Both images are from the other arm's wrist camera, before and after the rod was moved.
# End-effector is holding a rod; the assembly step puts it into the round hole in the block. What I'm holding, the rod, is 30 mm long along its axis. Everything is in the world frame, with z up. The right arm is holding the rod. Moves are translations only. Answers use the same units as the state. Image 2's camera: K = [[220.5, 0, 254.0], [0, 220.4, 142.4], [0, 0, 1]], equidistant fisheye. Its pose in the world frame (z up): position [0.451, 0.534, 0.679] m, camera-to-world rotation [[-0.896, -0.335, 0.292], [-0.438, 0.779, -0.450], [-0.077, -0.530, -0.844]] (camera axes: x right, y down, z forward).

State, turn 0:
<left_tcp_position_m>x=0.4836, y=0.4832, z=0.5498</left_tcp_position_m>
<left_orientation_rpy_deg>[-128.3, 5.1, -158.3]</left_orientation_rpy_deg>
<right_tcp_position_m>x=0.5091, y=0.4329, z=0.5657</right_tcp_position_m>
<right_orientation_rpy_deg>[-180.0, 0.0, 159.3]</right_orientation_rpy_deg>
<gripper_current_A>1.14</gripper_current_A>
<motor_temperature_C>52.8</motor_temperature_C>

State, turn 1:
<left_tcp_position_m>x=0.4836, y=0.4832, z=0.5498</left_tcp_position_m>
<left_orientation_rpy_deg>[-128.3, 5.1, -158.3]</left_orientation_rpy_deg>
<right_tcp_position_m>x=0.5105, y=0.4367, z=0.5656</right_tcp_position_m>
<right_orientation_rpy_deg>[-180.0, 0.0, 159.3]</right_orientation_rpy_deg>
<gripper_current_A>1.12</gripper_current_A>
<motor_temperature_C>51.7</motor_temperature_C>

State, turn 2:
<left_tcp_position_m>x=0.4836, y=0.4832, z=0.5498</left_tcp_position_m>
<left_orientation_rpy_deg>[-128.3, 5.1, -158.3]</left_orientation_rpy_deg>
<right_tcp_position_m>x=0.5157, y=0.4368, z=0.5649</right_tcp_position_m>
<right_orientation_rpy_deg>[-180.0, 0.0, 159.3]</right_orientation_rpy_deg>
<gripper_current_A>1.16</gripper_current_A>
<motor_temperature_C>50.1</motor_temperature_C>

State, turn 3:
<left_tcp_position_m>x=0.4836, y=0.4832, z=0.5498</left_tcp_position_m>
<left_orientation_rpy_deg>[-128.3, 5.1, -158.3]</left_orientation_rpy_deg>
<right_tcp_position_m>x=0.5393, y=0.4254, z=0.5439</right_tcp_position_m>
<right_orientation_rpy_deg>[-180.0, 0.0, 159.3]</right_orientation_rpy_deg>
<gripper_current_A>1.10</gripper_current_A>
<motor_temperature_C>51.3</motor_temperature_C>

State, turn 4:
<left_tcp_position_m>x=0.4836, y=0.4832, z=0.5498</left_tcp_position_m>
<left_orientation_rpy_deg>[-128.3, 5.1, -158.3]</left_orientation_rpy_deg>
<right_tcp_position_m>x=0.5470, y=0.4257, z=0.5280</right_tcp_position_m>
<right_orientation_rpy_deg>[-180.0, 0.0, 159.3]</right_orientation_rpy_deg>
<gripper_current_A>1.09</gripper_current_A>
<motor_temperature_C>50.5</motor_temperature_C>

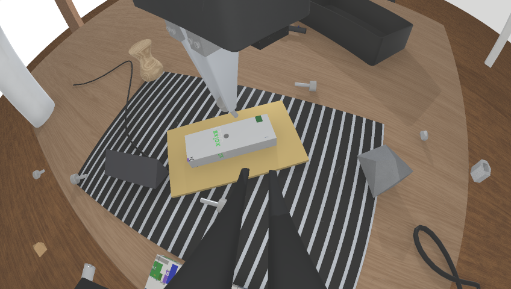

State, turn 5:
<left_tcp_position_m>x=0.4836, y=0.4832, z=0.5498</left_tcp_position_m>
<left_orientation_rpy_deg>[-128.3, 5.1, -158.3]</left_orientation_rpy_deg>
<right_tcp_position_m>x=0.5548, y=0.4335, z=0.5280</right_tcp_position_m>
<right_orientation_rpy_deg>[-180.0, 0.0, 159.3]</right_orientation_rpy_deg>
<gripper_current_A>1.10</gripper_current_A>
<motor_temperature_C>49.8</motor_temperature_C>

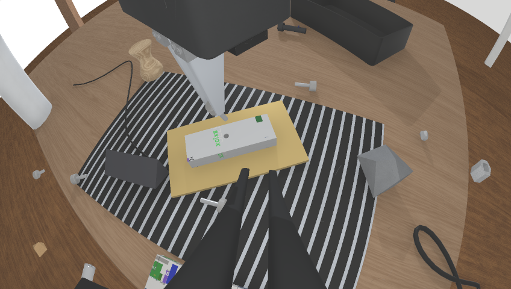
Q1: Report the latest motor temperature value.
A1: 49.8 C
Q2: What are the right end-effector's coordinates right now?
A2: x=0.5548, y=0.4335, z=0.5280
